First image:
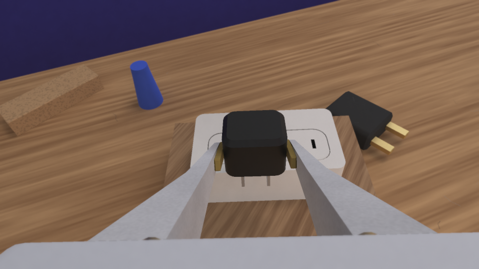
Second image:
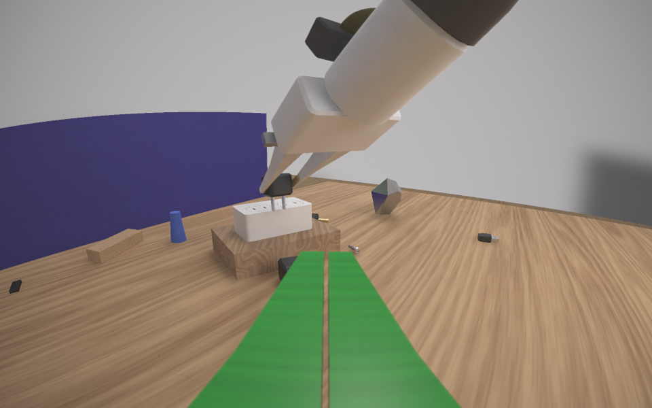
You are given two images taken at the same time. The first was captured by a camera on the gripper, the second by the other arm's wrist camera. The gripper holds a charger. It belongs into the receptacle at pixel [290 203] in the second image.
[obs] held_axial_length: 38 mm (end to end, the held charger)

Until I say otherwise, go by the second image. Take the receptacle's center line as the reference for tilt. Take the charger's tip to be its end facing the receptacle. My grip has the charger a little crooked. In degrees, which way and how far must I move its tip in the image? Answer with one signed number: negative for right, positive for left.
3°
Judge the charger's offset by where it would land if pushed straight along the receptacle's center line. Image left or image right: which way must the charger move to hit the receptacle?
Image right
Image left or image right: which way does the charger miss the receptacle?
Image left
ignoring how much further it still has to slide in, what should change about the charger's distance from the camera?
make it farther
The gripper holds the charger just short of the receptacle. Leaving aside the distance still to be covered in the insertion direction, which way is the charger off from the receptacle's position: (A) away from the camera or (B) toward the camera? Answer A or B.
B
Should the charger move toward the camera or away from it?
away
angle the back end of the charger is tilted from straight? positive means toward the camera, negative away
-5°
